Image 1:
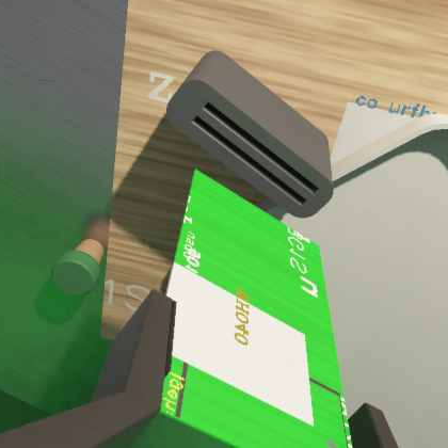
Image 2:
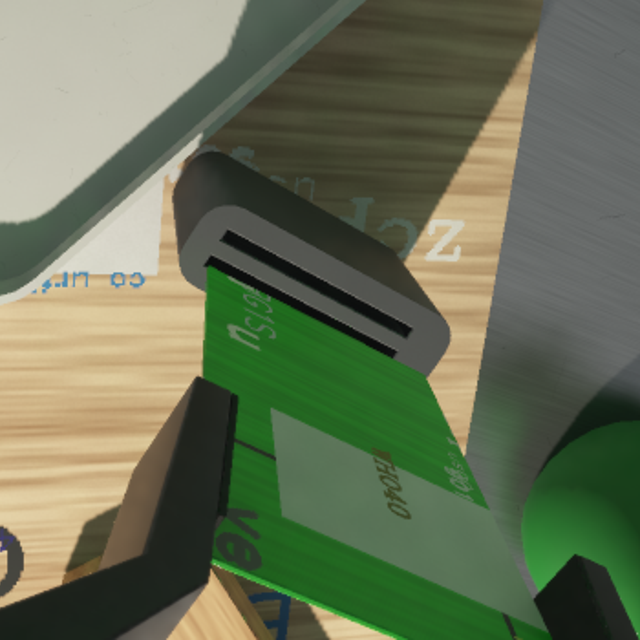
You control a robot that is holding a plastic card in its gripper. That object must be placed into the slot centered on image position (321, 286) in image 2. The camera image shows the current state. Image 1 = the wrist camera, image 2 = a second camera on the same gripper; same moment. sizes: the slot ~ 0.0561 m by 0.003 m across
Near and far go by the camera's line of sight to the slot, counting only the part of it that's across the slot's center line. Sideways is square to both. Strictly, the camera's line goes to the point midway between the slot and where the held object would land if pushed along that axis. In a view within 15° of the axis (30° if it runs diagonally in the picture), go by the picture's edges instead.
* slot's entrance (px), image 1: (250, 162)
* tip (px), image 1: (258, 209)
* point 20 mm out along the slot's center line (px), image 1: (245, 186)
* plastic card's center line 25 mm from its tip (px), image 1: (258, 256)
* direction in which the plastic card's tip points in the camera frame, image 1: [0.04, -0.49, 0.87]
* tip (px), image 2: (319, 323)
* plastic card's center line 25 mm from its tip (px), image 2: (334, 380)
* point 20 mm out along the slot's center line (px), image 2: (339, 323)
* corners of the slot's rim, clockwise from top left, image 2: (227, 229), (413, 328), (407, 338), (221, 240)
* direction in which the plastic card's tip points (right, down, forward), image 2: [-0.14, -0.22, 0.96]
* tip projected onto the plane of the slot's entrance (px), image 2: (297, 271)
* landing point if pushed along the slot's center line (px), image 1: (264, 173)
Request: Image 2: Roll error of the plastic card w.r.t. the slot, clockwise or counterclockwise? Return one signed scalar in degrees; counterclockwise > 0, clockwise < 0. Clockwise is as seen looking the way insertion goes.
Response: +2
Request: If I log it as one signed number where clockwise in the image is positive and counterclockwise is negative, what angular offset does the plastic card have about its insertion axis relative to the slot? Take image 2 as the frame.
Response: -2°
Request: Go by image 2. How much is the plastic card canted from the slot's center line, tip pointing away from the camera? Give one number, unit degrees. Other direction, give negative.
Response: +5
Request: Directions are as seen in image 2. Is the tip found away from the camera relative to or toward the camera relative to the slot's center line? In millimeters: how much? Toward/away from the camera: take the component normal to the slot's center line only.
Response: toward, 6.4 mm
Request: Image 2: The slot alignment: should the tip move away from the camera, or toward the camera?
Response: away
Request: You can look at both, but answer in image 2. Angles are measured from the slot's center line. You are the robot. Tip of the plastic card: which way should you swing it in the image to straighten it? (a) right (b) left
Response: b
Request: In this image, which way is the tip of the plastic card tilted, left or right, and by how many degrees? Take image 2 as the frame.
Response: Right, 4 degrees
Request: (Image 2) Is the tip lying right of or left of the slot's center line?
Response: left
